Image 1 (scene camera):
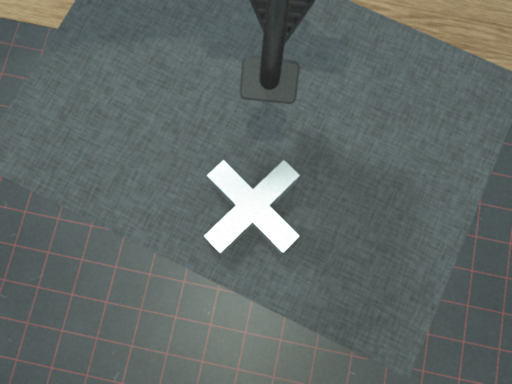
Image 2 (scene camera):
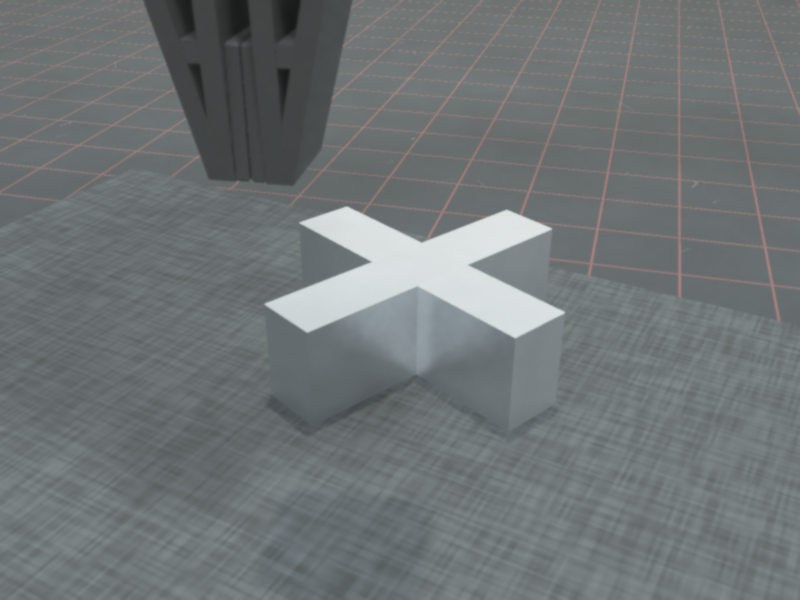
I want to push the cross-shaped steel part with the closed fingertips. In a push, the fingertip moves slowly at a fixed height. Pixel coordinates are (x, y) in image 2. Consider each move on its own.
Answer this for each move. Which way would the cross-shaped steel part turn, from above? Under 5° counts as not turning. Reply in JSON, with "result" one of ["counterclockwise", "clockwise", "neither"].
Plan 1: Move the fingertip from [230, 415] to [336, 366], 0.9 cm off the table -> {"result": "neither"}
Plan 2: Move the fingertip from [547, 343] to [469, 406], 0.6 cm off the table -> {"result": "clockwise"}
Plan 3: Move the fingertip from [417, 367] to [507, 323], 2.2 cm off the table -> {"result": "counterclockwise"}
